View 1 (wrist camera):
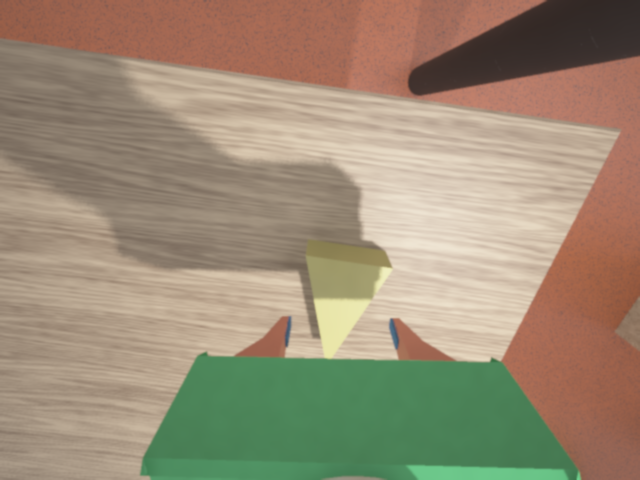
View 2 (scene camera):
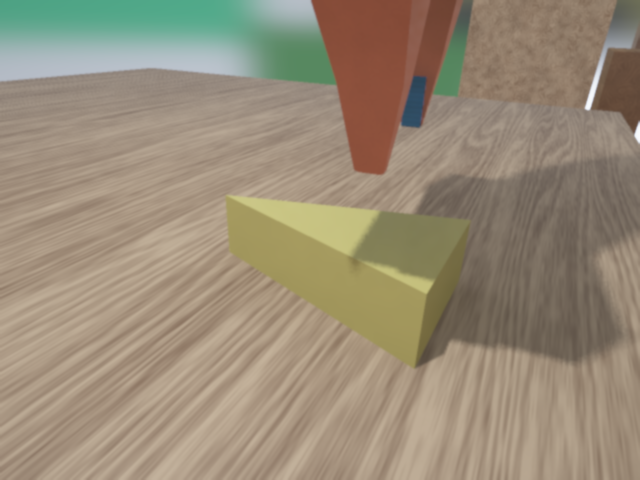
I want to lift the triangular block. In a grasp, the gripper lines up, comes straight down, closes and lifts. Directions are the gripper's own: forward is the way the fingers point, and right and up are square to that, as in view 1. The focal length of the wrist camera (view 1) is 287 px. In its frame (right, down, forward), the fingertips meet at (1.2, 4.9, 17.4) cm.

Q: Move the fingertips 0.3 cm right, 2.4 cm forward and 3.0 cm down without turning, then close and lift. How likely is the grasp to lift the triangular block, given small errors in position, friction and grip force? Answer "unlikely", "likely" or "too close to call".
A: unlikely
